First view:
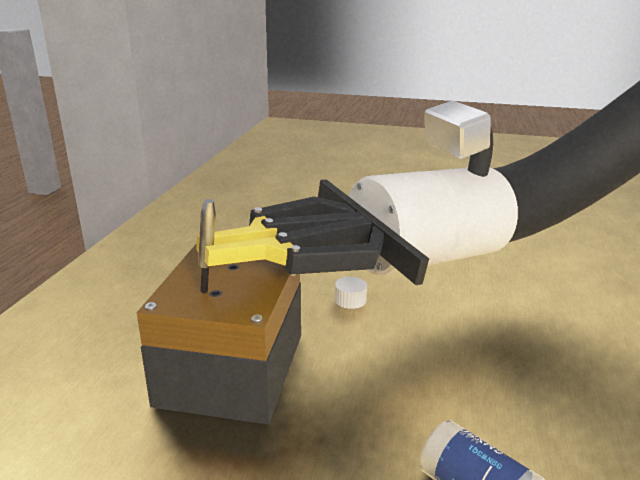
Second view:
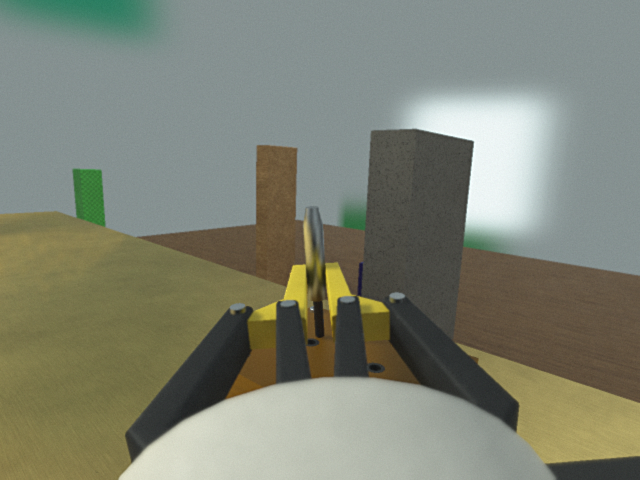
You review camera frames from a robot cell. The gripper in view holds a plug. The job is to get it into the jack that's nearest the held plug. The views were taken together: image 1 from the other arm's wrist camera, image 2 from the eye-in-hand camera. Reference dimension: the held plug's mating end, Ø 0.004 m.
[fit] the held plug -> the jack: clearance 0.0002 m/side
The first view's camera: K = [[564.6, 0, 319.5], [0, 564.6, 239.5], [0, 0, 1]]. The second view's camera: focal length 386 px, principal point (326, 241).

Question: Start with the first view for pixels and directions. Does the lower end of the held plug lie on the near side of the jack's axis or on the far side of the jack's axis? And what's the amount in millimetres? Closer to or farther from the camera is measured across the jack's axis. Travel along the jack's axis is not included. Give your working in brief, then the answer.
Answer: The first view: lower end at (204, 292), jack at (215, 293)
The second view: lower end at (320, 336), jack at (310, 342)
Let g be the gap along the axis, d the offset away from the first view's camera, and s the offset to the right in the first view
s ≈ -6.2 mm
In the first view it looks 1.4 mm out along the axis: 0.86 g + 0.51 d + 0.01 s = 1.4
In the second view it looks 3.9 mm across the axis (right is positive): 0.96 d - 0.29 s = 3.9
Solving: g = 0.4 mm, d = 2.2 mm
Answer: 2.2 mm to the far side

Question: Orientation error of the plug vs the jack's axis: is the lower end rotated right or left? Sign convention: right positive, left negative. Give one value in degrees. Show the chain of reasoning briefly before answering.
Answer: Lower end at (204, 292)
50 mm back along its center line: (208, 211)
If it were straight, that would be at (196, 209)
The difference has a component of 11.7 px right
At about 1.98 px/mm, that's 11.7 / 1.98 = 5.9 mm
Its top leans asin(5.9 / 50) = 7° that way, so its lower end points left
Answer: -7

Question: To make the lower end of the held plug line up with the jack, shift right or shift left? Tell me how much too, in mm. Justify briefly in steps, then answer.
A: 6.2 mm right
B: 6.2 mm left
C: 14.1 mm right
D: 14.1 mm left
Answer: Lower end at (204, 292), jack at (215, 293)
Gap along the axis ≈ 0.3 mm
Pushed straight in, it lands at (204, 292)
Its miss has a component of 11.4 px left
Scale that way ≈ 1.84 px/mm
Offset = 11.4 / 1.84 = 6.2 mm
Answer: A

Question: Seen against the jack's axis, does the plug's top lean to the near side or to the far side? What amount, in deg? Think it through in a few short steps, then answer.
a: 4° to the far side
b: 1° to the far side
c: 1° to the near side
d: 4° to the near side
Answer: Lower end at (204, 292)
50 mm back along its center line: (208, 211)
If it were straight, that would be at (196, 209)
The difference has a component of 2.3 px to the near side
At about 0.75 px/mm, that's 2.3 / 0.75 = 3.1 mm
Its top leans asin(3.1 / 50) = 4° that way, so its lower end points to the far side
Answer: d

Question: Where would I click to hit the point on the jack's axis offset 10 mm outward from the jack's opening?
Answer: (214, 277)

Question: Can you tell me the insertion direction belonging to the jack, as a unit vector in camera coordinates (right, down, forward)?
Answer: [-0.01, 0.90, 0.44]

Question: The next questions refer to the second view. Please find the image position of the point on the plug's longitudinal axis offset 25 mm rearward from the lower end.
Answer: (316, 281)

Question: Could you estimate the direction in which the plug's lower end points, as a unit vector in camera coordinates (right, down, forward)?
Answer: [0.05, 0.96, 0.28]

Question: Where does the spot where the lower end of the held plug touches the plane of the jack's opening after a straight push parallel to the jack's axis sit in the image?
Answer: (320, 337)
